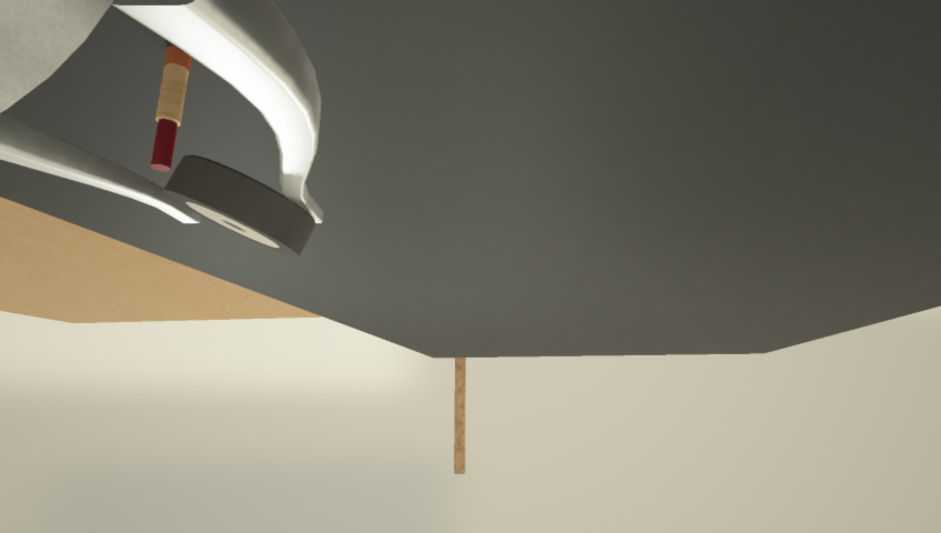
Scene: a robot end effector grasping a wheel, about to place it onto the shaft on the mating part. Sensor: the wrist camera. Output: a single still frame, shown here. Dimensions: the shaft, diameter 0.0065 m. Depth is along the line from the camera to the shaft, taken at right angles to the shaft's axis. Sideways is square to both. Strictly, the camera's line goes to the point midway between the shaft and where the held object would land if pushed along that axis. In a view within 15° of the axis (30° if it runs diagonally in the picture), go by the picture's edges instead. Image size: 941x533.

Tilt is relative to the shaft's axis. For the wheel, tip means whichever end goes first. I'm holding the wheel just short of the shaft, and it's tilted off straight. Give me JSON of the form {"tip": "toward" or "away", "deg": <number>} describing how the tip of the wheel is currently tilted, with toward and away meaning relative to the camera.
{"tip": "toward", "deg": 12}
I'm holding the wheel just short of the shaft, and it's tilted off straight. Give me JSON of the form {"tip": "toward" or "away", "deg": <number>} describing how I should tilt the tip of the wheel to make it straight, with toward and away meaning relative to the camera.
{"tip": "away", "deg": 12}
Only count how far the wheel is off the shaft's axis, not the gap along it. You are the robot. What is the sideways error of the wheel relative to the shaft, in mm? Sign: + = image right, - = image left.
+28.3 mm
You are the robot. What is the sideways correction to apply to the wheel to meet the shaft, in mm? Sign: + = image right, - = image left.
-28.3 mm
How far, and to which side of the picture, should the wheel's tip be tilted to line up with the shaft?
20° to the left
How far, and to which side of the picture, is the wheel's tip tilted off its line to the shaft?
20° to the right
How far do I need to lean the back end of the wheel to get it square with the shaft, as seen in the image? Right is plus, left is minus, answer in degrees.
20°
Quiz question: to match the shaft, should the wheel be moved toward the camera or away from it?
Away from it
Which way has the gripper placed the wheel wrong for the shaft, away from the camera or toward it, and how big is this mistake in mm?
Toward the camera, 44.9 mm.
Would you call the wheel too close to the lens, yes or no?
Yes
